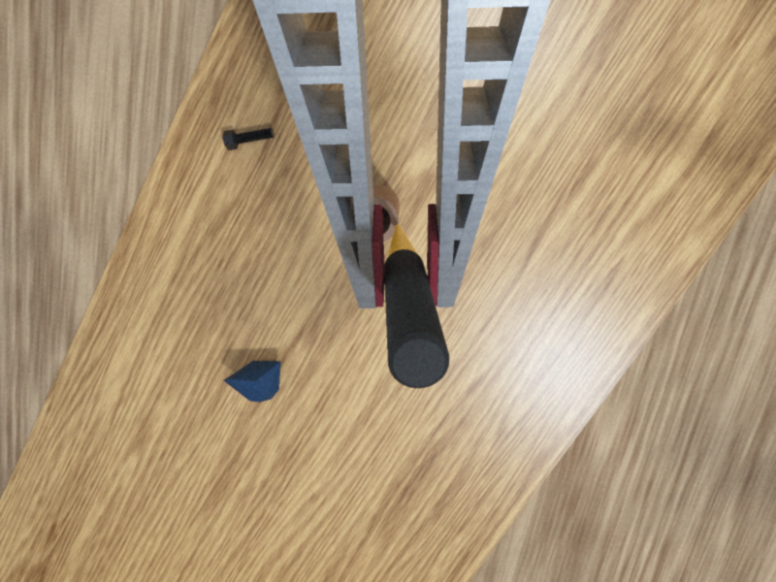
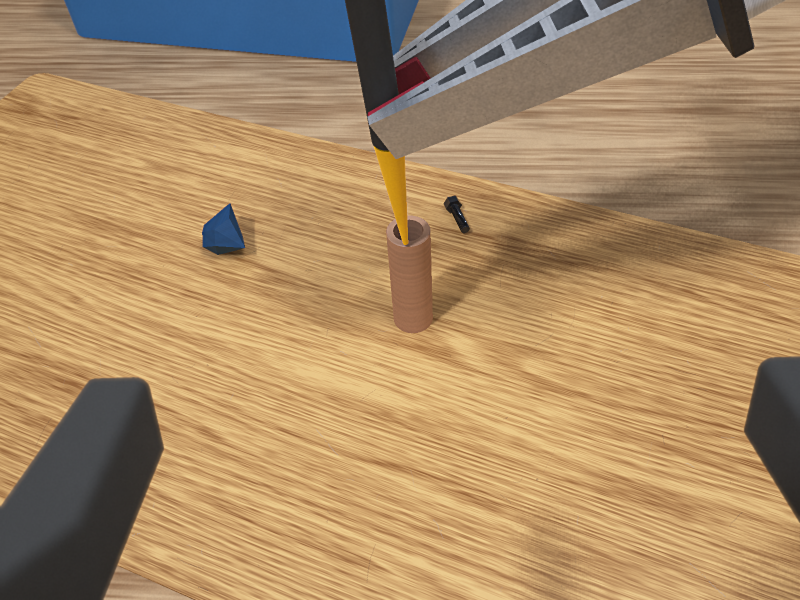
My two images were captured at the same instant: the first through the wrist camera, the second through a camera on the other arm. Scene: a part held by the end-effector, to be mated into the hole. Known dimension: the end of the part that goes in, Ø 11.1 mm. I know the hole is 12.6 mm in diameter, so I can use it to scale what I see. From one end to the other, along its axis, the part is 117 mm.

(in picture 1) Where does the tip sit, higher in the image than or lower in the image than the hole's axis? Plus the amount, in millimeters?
lower, 2.1 mm
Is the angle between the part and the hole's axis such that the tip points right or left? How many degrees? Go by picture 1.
left, 3°
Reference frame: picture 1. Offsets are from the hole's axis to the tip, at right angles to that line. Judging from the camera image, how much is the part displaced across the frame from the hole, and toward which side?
9.0 mm toward the right
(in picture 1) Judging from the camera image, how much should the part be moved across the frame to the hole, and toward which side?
9.0 mm toward the left
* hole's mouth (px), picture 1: [374, 220]
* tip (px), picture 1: [397, 227]
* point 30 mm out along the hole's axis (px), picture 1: [369, 232]
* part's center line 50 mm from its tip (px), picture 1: [403, 263]
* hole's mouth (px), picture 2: [408, 230]
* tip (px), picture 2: [405, 242]
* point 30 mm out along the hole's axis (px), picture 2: [405, 175]
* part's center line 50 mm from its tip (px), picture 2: [390, 150]
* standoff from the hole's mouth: 2.1 mm
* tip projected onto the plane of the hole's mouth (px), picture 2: [405, 246]
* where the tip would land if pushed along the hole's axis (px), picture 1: [397, 226]
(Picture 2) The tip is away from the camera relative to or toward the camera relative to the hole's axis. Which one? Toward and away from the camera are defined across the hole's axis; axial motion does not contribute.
toward
